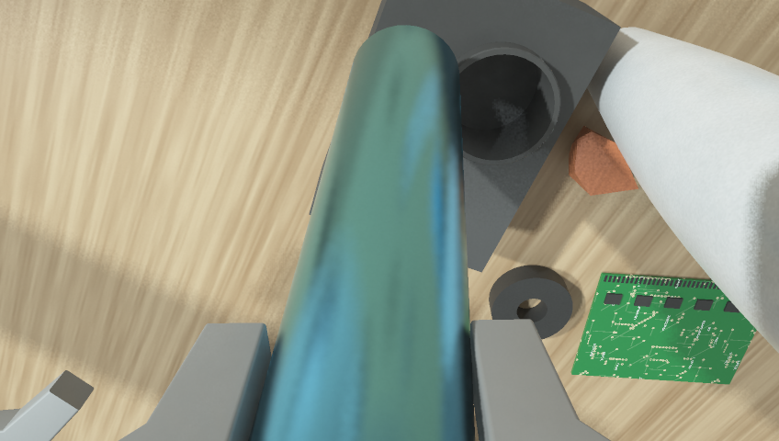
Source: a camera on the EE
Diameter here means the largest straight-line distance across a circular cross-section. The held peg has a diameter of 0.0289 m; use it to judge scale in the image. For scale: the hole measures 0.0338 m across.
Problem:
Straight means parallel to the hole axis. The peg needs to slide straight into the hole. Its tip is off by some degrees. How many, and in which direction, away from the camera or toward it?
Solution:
8 degrees, toward the camera.
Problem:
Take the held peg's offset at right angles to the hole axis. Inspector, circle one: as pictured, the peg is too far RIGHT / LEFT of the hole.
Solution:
Left
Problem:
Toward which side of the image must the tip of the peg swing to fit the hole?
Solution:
Left
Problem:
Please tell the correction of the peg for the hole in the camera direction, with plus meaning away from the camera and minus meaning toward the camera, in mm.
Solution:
+23 mm
